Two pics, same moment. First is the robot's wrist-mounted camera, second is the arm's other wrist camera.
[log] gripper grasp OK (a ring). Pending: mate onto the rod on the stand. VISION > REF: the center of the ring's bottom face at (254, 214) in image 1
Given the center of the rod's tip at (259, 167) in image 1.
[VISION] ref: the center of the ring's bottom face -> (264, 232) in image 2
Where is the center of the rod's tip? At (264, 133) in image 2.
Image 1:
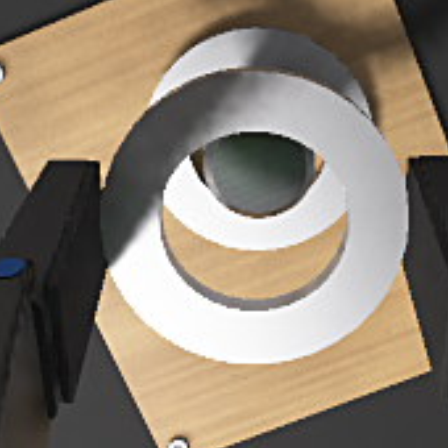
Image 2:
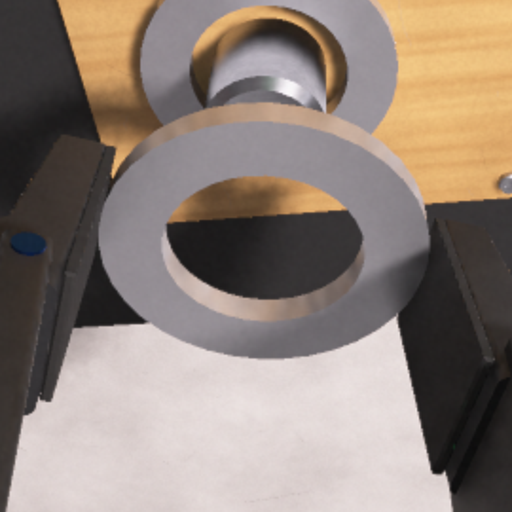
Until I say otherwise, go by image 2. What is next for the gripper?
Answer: It's lined up and straight, so push it straight on.

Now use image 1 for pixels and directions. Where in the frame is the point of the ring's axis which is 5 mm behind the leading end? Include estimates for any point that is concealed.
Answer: (254, 223)

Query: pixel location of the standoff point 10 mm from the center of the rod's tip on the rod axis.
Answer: (259, 181)

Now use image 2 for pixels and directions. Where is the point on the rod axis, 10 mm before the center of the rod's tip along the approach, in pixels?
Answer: (262, 164)

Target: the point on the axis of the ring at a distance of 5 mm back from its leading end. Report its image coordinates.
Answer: (263, 252)

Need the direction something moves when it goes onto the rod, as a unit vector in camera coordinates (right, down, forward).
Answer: [0.04, -0.60, 0.80]

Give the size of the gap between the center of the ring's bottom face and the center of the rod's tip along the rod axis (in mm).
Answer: 29 mm

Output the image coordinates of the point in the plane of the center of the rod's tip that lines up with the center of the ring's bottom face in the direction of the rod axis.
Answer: (270, 134)

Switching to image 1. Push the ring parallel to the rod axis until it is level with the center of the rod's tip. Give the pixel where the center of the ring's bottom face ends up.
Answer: (253, 169)

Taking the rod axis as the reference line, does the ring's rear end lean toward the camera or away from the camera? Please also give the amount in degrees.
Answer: toward, 1°
